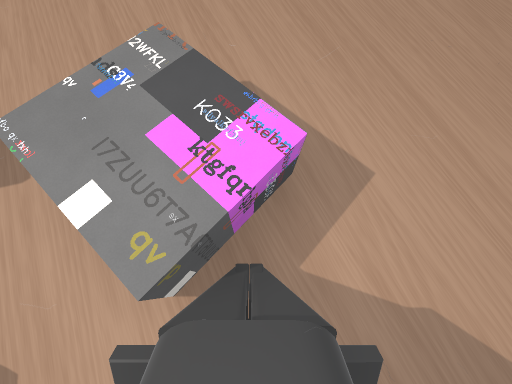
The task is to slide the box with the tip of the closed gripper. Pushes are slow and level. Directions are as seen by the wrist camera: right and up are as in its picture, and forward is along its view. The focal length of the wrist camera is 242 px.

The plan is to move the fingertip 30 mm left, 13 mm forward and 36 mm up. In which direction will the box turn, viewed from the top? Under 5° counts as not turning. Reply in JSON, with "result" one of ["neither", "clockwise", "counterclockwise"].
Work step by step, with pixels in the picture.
The push goes from [249, 275] to [198, 205].
In the picture, it goes mostly up.
The center of mass is at [165, 153]. Projected to the push's height, it's at [170, 161].
The push's line passes through the center of mass.
Pushing up, through the center of mass, slides it with almost no turn.
Answer: {"result": "neither"}
